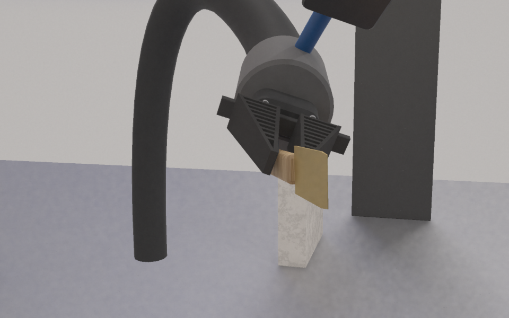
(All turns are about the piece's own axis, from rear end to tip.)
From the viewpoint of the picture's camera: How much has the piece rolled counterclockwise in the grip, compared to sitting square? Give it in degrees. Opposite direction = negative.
+19
